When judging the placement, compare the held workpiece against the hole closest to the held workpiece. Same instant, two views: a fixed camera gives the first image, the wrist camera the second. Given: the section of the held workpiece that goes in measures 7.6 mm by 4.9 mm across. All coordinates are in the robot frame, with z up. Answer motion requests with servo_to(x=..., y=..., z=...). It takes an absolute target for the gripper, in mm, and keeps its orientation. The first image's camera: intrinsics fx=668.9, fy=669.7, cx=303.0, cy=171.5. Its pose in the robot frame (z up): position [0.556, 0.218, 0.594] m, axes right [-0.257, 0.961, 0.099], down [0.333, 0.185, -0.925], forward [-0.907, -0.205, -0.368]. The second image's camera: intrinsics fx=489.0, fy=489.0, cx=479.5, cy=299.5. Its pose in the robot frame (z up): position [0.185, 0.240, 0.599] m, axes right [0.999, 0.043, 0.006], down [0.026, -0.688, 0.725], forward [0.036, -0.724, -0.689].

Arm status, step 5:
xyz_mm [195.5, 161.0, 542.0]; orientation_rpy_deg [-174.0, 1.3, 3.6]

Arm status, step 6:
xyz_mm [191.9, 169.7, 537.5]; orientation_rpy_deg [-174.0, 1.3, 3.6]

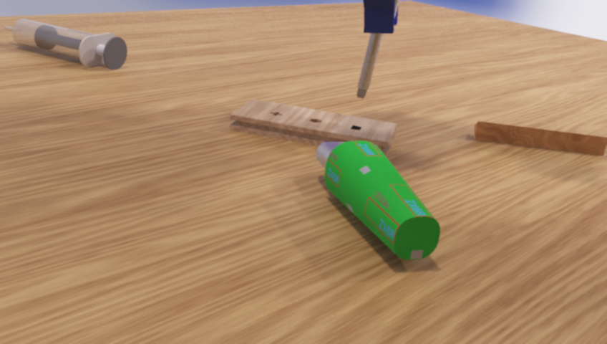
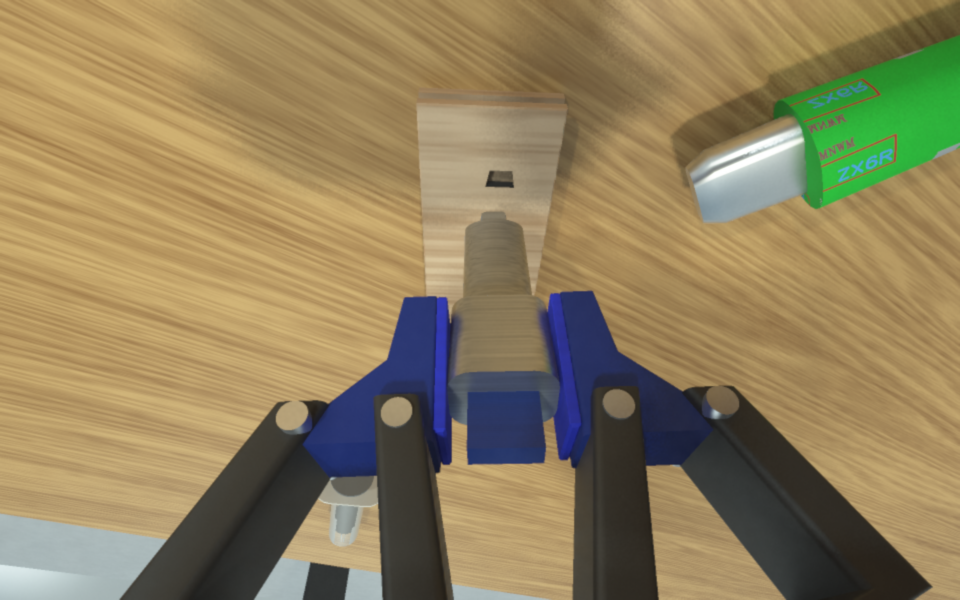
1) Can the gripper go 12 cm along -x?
servo_to(x=71.9, y=169.7, z=537.5)
